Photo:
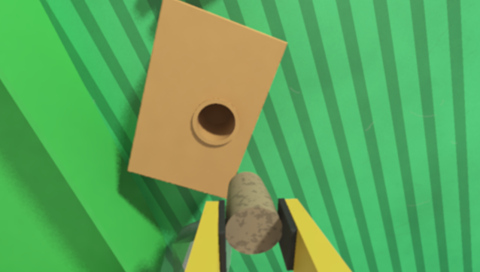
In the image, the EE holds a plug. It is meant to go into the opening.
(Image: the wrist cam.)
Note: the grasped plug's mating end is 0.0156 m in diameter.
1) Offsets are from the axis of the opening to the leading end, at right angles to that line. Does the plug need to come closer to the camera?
Yes.
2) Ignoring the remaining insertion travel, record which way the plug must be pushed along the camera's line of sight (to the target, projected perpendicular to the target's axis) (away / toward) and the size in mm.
Toward, 20.7 mm
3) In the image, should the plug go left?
Yes
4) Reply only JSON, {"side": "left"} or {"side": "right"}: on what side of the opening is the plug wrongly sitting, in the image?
{"side": "right"}
